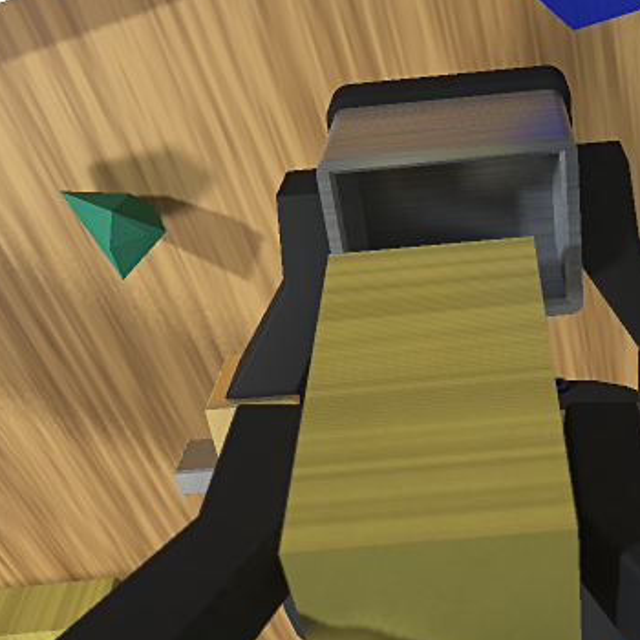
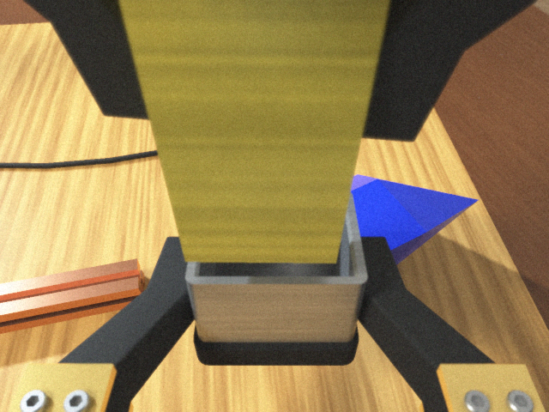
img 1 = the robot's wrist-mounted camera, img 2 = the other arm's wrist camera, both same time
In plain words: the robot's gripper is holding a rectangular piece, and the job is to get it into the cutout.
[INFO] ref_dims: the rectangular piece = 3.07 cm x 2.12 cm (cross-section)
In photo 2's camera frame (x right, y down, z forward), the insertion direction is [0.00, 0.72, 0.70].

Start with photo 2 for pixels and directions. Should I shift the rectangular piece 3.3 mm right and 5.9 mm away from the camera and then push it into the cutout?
Not yet. Tilt the rectangular piece's back end 6° away from the camera, pivoting on its leading end. Then make that move, and slide it straight in.
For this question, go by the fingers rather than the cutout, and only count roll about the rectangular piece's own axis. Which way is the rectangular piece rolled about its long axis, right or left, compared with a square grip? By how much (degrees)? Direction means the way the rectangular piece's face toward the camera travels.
6° right
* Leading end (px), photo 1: (438, 303)
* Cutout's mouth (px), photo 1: (455, 240)
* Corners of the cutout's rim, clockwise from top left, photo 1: (334, 175), (560, 154), (567, 300), (359, 318)
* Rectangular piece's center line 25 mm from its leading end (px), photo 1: (438, 408)
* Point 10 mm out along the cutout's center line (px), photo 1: (454, 268)
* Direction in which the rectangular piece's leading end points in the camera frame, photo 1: [-0.03, -0.62, 0.79]
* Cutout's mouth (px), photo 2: (276, 231)
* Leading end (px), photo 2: (261, 221)
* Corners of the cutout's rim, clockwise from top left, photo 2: (209, 196), (342, 196), (354, 274), (197, 274)
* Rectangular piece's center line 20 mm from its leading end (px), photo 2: (260, 154)
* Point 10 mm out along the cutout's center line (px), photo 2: (276, 202)
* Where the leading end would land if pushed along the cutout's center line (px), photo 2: (262, 250)
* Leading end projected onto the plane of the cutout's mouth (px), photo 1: (439, 275)
